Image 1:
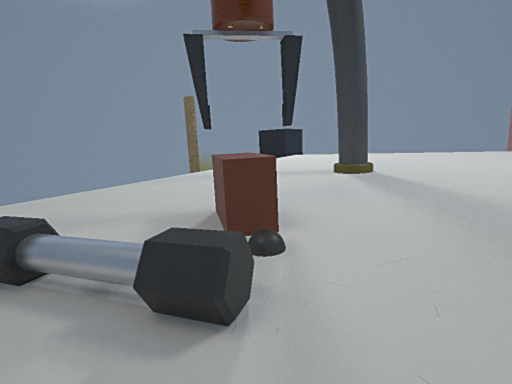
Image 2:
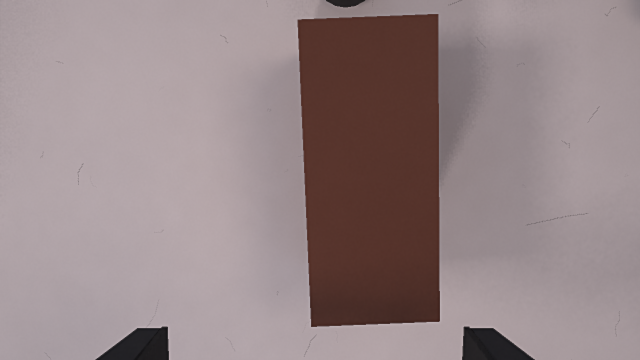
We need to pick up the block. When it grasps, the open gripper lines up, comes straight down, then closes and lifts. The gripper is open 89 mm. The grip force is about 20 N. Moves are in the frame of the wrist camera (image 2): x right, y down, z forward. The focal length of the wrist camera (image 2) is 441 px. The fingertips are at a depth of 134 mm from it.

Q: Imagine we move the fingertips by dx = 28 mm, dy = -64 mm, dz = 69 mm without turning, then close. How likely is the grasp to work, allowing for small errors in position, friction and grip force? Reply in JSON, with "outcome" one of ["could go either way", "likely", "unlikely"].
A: {"outcome": "likely"}

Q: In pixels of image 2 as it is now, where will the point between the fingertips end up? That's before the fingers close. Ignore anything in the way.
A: [378, 151]

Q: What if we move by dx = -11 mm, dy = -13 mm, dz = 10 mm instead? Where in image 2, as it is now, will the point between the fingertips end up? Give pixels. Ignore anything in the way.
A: [284, 295]

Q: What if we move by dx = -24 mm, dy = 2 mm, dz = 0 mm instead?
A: [238, 353]
